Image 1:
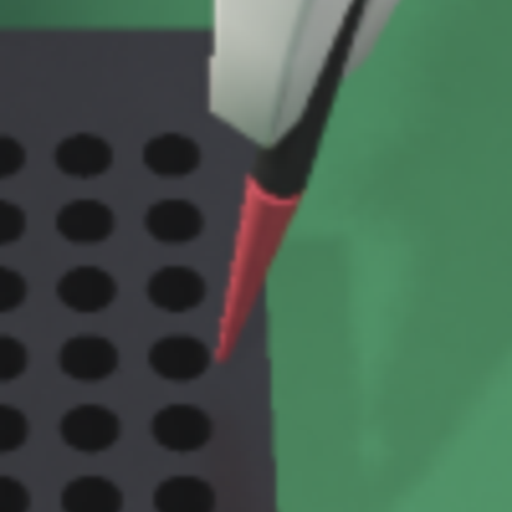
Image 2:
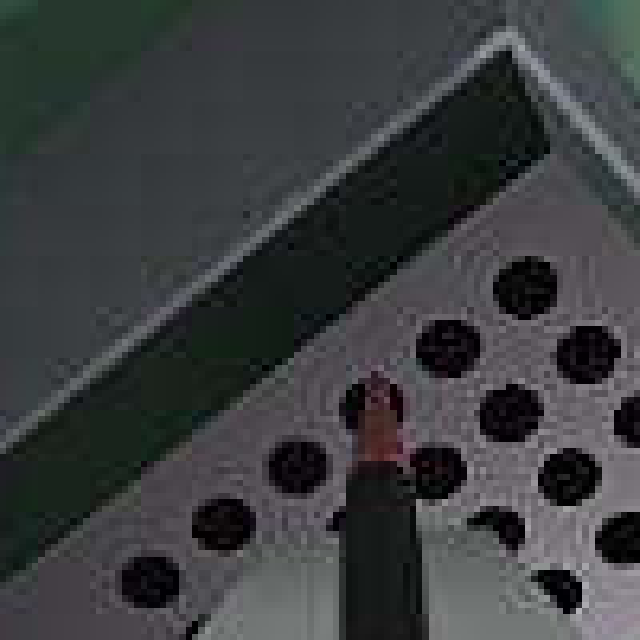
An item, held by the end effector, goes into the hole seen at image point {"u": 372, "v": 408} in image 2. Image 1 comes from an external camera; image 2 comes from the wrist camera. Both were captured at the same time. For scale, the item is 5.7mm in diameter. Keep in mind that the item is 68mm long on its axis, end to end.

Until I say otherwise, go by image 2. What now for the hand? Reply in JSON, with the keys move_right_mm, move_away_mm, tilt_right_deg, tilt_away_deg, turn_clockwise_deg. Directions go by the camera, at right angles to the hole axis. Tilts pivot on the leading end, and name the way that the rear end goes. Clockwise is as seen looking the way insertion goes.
{"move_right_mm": -1.0, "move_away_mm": 5.5, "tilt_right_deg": 3, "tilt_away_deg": 9, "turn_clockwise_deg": 0}
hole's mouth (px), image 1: (179, 357)
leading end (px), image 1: (222, 357)
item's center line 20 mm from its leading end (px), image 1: (260, 237)
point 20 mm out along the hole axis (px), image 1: (183, 233)
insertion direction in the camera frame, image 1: [0.05, 0.68, 0.73]
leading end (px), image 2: (377, 376)
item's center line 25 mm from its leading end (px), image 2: (379, 470)
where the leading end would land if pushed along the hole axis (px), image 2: (372, 356)
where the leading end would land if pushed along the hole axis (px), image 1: (221, 383)
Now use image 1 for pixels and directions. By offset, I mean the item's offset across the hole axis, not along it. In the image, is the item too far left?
No
